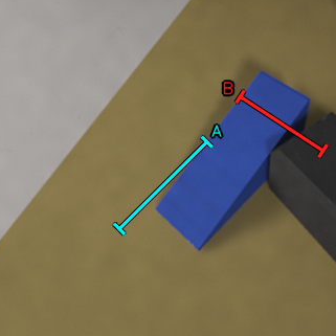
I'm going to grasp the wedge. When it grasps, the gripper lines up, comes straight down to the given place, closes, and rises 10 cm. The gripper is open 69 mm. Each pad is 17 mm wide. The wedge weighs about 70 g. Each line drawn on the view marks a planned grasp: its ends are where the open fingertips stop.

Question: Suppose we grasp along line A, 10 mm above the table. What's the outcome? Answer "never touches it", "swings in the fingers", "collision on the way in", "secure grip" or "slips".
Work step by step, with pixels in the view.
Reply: Open fingertips: [119, 228] and [206, 141]
Way in: a finger hits the wedge at [218, 126].
Answer: collision on the way in
